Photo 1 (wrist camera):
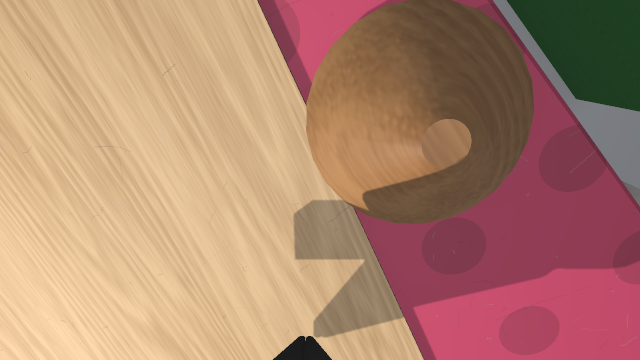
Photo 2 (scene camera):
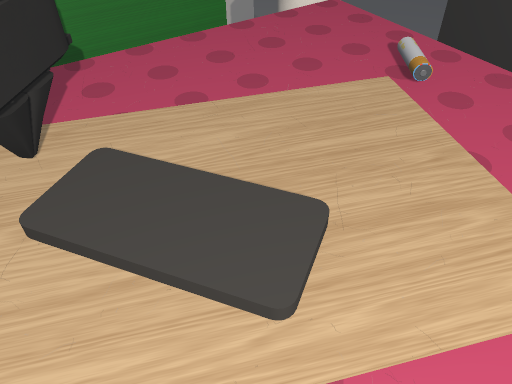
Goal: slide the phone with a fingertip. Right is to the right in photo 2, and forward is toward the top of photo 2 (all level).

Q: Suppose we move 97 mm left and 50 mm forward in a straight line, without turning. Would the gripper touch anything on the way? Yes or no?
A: Yes
